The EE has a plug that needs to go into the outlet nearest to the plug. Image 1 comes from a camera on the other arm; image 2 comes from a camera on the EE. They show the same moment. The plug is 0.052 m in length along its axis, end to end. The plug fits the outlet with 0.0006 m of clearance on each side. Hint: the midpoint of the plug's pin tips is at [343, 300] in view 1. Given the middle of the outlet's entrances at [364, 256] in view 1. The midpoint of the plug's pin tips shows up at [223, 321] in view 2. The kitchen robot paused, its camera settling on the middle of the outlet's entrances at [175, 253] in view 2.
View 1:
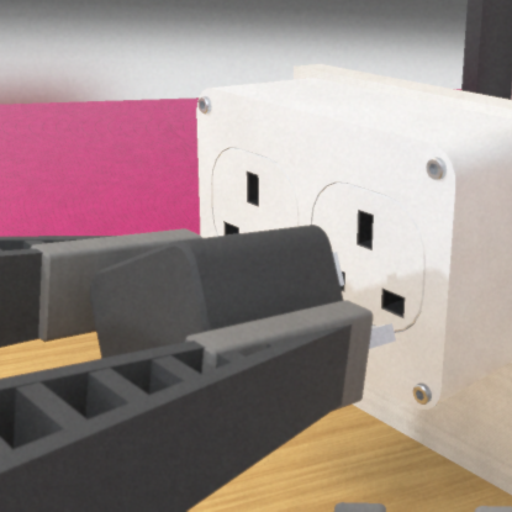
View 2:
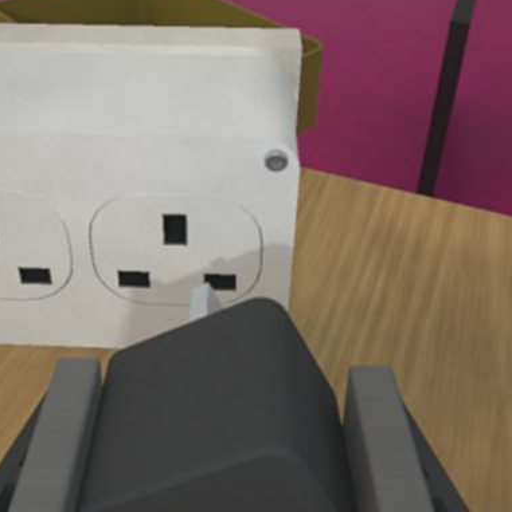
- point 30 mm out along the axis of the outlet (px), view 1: [273, 287]
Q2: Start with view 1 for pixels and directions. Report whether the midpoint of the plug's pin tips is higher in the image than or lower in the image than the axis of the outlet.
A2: lower
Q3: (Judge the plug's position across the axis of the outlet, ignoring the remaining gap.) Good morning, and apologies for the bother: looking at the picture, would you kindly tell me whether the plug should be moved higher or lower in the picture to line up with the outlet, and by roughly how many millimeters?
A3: Higher, by 9 mm
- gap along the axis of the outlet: 19 mm
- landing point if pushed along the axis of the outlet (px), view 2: [226, 262]
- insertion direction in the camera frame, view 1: [0.67, -0.19, 0.72]
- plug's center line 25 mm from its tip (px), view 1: [260, 319]
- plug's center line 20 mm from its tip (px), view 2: [223, 391]
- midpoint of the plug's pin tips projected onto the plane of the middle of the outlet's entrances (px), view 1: [398, 279]
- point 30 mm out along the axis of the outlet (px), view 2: [162, 352]
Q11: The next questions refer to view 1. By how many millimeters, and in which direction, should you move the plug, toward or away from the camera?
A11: 9 mm away from the camera
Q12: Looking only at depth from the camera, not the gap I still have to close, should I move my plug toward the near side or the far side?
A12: Toward the far side.
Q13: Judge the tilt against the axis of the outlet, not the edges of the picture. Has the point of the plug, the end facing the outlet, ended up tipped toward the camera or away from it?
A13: Away from it
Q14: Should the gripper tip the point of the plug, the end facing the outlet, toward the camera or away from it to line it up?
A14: Toward the camera
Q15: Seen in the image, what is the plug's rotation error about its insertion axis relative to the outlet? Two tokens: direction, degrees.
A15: anticlockwise 28
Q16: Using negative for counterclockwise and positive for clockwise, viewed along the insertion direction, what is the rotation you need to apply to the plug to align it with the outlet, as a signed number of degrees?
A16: +28°
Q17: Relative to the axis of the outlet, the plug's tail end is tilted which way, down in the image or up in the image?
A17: up
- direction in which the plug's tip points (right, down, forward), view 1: [0.64, -0.07, 0.77]
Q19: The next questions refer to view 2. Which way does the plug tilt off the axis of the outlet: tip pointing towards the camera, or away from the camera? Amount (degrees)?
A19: 8 degrees away
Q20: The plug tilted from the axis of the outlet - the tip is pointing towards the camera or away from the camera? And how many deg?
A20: 8 degrees away
